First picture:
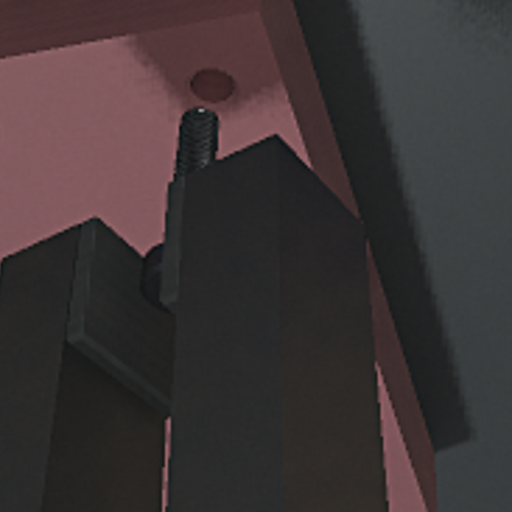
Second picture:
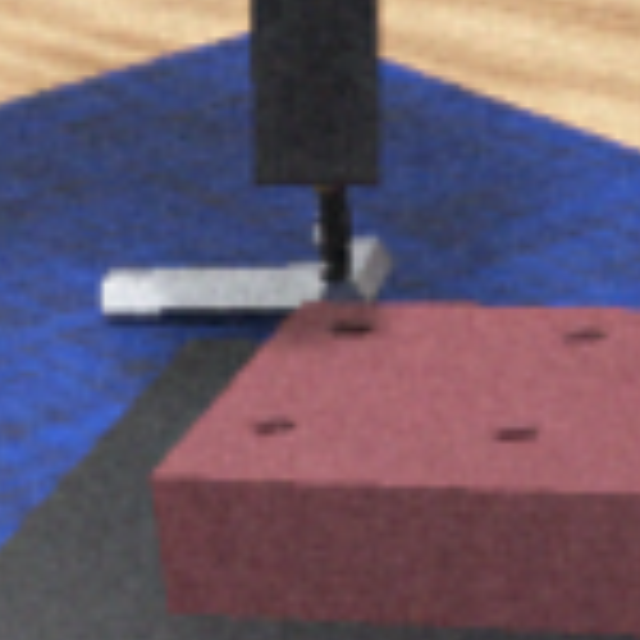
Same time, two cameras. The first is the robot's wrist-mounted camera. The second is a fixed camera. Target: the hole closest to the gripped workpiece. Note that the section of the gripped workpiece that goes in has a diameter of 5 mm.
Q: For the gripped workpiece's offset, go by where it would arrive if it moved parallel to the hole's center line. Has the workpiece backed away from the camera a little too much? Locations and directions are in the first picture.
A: No

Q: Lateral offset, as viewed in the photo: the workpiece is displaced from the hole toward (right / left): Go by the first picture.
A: Left

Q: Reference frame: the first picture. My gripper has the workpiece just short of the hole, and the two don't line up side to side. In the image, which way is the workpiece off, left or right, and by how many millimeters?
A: Left, 0.9 mm

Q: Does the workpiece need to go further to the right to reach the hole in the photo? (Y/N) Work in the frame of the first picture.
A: Y
